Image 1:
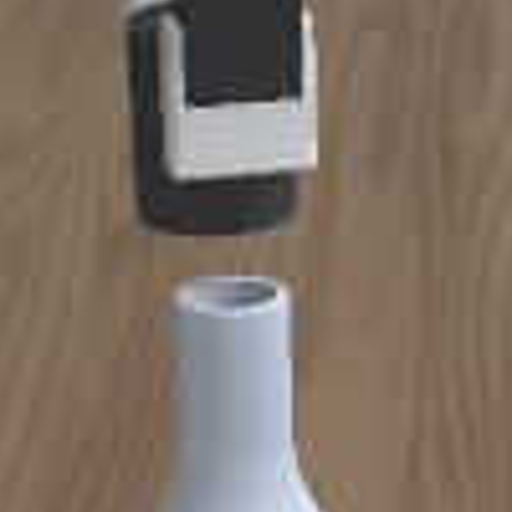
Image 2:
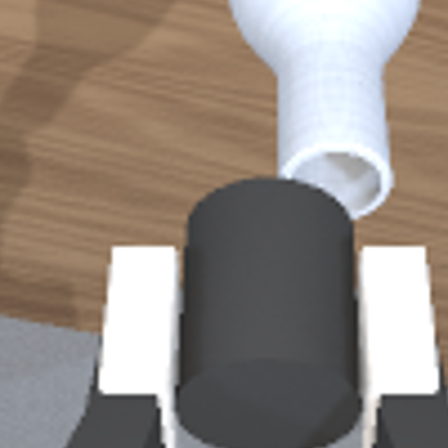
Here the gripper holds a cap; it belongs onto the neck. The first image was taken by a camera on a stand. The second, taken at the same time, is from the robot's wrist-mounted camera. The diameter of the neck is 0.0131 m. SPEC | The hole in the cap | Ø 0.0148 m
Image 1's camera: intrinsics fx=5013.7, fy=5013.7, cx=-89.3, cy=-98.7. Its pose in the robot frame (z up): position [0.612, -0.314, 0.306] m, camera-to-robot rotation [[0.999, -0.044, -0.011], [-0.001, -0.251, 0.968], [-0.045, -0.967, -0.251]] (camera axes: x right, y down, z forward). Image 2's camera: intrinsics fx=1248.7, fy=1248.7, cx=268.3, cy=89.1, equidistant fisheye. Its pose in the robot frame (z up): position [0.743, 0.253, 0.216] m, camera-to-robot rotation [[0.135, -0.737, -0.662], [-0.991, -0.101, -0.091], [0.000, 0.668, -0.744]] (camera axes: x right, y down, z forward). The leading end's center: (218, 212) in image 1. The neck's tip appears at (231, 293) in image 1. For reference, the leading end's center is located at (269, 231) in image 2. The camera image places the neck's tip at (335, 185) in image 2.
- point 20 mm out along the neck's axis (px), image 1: (226, 126)
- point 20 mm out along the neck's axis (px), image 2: (342, 322)
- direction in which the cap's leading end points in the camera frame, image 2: [0.01, -0.69, 0.72]
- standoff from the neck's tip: 7.3 mm
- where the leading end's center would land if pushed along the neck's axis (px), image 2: (269, 184)
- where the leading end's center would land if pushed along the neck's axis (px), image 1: (220, 272)
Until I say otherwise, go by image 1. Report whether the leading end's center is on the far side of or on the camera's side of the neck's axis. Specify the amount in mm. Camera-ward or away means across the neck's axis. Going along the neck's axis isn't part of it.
7.5 mm to the far side
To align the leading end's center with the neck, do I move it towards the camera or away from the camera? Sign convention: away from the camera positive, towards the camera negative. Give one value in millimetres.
-7.5
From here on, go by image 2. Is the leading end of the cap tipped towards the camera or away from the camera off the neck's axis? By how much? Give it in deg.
1.6° towards
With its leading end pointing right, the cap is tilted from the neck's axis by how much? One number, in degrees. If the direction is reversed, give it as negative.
+0.5
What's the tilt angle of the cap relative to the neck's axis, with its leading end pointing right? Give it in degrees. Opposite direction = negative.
+0.5
